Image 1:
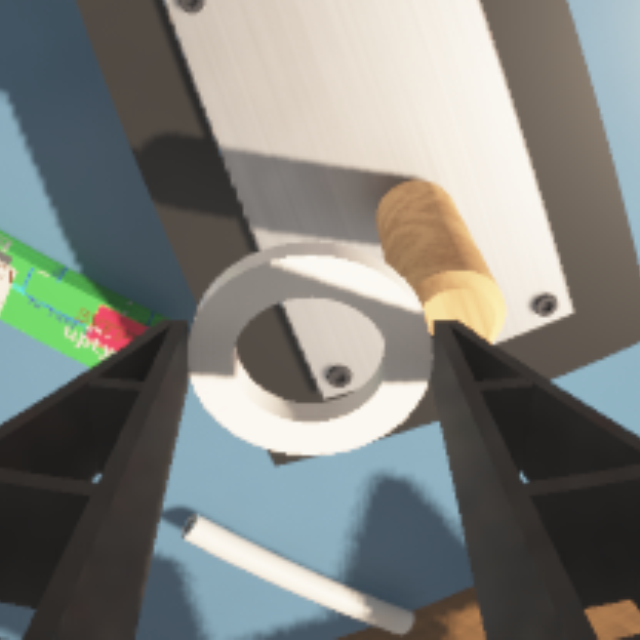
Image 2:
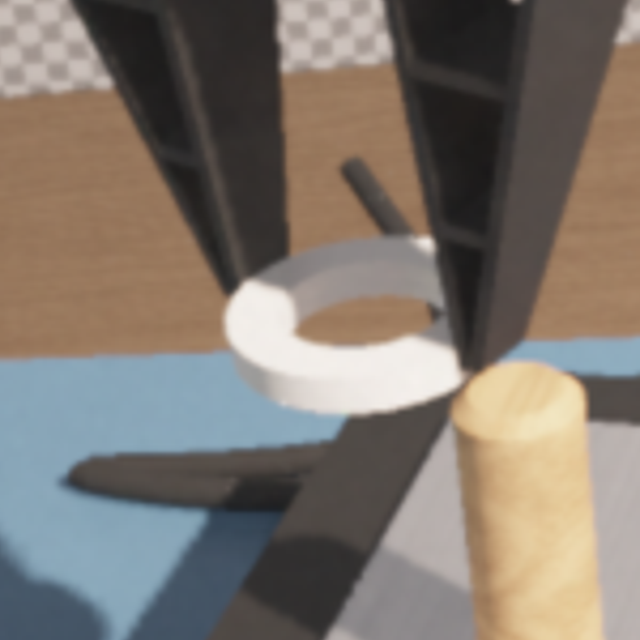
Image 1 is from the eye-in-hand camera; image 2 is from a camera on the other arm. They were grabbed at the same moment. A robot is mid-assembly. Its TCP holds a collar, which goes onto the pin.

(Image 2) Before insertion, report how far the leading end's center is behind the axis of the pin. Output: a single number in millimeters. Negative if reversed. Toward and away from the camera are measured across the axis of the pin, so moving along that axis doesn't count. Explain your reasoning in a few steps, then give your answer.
Image 2: leading end at (370, 338), pin at (516, 389)
Image 1: leading end at (310, 345), pin at (455, 324)
Let g be the gap along the axis, d the offset away from image 2's camera, and s the offset to the right in image 2
s ≈ -16.4 mm
In image 2 it looks 7.9 mm out along the axis: 0.84 g + 0.54 d + 0.02 s = 7.9
In image 1 it looks -3.7 mm out along the axis: 0.52 g - 0.8 d - 0.3 s = -3.7
Solving: g = 2.0 mm, d = 12.1 mm
So: +12.1

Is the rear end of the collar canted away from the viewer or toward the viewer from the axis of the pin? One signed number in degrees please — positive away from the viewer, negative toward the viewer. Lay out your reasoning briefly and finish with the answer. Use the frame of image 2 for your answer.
If it were straight, the collar would be seen about 59° from end-on
It's seen about 59° from end-on
Its rear end leans 59 - 59 = 0°
So: 0
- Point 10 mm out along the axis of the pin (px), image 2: (509, 316)
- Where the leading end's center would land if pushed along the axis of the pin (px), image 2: (371, 352)
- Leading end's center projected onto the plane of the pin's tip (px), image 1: (310, 338)
